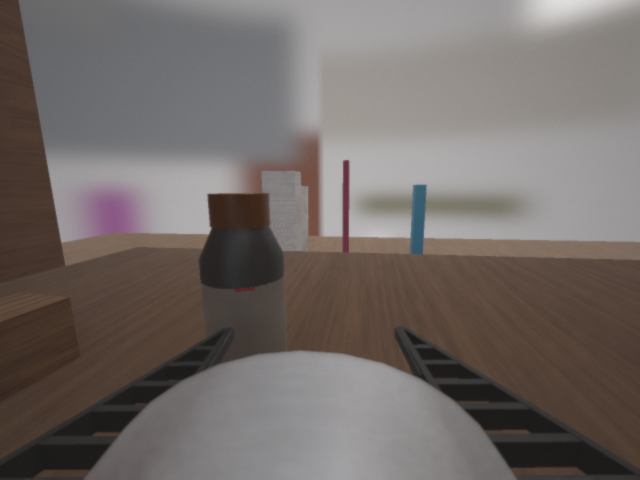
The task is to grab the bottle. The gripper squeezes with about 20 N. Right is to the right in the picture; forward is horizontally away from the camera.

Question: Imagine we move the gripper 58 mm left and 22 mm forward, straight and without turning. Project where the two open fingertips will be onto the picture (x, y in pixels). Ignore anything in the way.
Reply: (126, 311) and (261, 310)

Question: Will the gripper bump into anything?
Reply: Yes

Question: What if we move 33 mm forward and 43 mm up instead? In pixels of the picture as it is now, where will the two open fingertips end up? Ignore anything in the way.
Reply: (248, 218) and (380, 217)

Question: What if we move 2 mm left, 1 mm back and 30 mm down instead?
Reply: (233, 399) and (388, 398)
